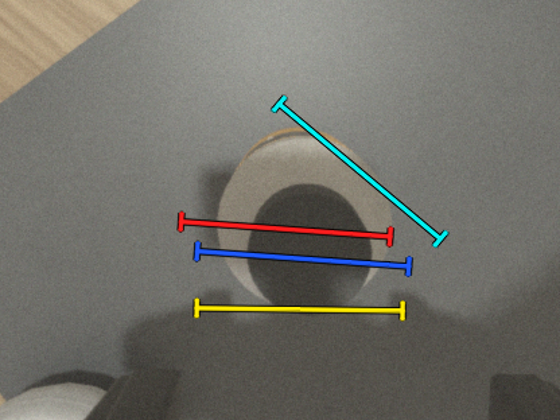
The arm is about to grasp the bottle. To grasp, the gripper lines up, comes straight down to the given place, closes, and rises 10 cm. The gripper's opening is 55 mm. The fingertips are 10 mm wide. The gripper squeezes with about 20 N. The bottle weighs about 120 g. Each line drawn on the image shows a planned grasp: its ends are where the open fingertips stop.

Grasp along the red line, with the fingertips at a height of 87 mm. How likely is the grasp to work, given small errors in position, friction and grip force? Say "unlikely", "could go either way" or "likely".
likely
